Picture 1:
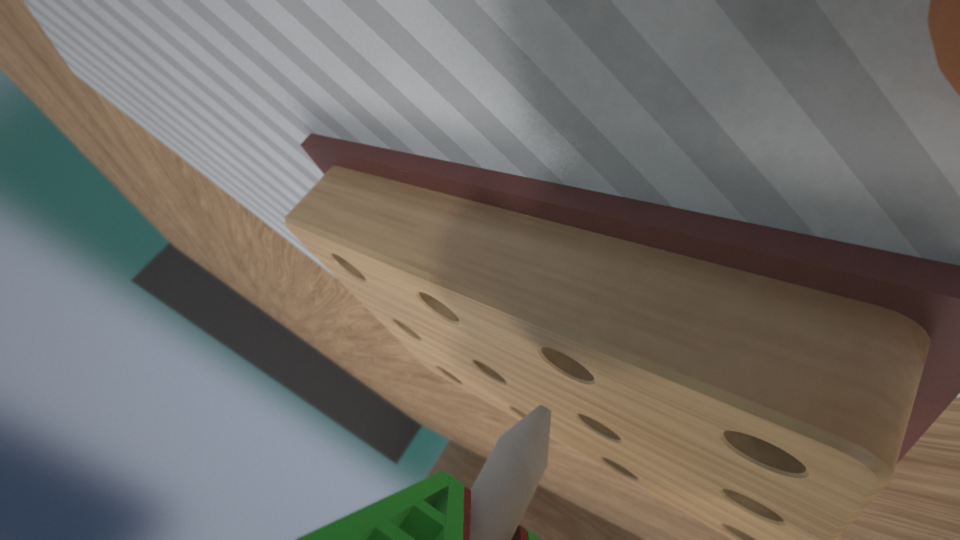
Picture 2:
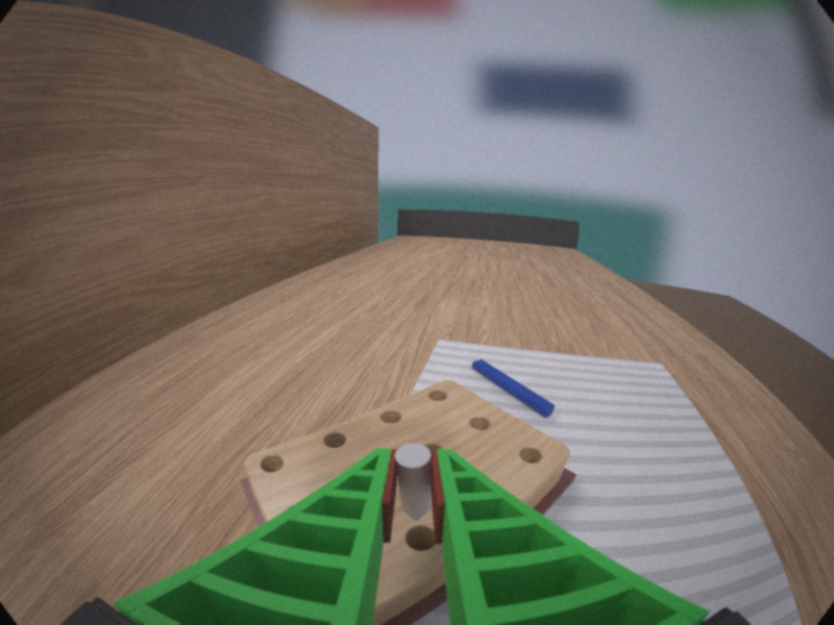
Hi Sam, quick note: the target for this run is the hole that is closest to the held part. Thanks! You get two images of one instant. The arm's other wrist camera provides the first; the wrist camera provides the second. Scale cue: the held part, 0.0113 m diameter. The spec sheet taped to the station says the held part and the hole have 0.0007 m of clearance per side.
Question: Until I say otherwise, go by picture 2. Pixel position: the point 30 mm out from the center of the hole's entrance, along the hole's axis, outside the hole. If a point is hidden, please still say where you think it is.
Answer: (423, 497)
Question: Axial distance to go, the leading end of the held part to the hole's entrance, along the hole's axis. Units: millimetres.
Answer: 9 mm
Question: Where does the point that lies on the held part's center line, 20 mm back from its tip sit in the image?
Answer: (414, 488)
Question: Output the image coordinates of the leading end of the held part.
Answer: (416, 518)
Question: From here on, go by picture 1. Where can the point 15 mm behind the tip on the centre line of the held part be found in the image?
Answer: (511, 473)
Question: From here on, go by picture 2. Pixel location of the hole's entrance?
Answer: (421, 537)
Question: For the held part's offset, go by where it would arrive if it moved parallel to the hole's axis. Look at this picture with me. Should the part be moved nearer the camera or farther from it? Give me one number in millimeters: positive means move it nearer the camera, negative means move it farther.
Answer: +5 mm
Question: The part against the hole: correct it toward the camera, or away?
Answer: toward the camera
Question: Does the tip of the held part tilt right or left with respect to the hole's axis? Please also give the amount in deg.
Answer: 3° right
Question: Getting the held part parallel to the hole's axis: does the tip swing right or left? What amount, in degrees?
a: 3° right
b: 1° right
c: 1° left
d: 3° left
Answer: d
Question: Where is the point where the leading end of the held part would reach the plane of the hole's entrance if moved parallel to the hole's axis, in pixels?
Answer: (416, 528)
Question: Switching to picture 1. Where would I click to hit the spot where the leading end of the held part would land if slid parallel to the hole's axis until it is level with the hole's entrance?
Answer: (565, 373)
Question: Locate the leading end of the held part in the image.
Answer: (545, 408)
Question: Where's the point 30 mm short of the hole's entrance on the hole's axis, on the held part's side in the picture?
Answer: (489, 496)
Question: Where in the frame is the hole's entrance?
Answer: (565, 365)
